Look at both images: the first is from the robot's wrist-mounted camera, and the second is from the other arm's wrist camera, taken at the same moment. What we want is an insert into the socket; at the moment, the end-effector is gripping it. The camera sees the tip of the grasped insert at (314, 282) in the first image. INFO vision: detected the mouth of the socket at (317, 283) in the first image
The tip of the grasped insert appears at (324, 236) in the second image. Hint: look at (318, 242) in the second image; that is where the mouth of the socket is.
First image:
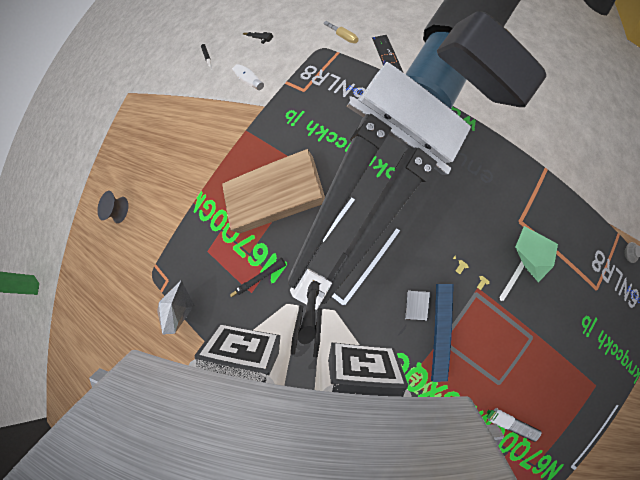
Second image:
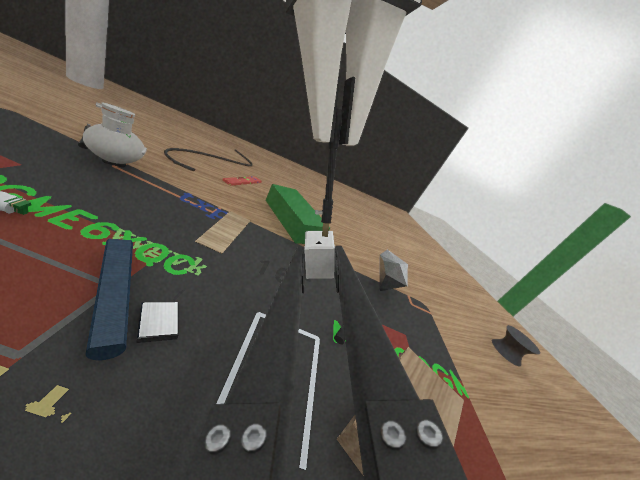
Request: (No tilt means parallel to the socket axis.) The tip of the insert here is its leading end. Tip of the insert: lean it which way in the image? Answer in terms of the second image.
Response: Right
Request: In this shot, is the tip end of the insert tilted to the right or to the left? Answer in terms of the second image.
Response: It's tilted to the left.
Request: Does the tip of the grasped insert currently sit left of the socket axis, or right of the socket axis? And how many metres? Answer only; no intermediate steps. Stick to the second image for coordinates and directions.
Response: right, 0.0036 m
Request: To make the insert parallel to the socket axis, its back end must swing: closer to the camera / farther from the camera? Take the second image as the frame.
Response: closer
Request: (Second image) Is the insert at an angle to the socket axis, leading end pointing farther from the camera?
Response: no
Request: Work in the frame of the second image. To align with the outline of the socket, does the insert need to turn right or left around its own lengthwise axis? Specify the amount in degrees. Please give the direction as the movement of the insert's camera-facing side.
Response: Unclear from this view: somewhere between 27° left and 15° right. I'd look again from closer, or from another side.
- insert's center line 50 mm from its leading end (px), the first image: (309, 317)
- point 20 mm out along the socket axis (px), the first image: (324, 289)
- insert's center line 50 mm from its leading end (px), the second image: (333, 145)
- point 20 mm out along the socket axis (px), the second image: (318, 212)
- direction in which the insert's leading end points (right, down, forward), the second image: [-0.09, 0.95, 0.30]
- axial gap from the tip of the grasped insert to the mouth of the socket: 0.0049 m
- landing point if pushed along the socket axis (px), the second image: (324, 243)
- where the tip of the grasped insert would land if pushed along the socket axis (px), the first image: (313, 280)
